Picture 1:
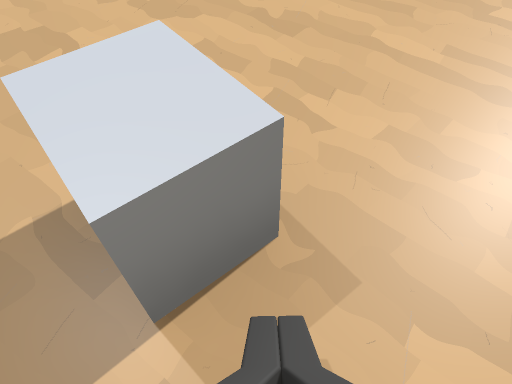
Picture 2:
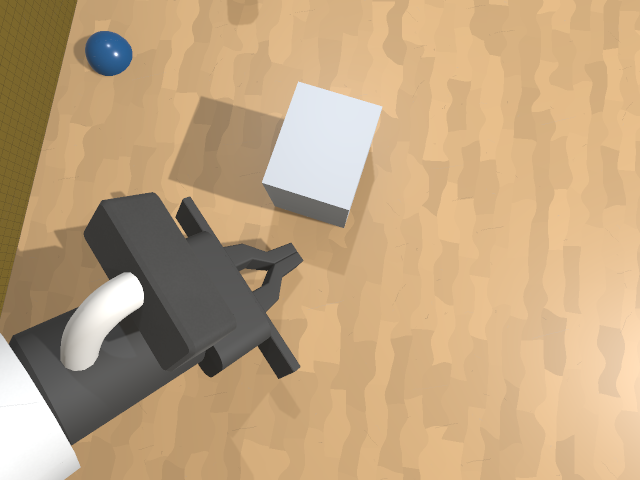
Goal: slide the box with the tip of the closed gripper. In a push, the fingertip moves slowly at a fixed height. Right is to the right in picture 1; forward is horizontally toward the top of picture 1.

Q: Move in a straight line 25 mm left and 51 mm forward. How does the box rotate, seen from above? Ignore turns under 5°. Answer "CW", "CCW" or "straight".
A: CCW

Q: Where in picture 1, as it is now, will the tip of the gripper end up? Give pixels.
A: (207, 203)

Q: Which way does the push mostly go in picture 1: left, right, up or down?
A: up

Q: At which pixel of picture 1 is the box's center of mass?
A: (156, 166)
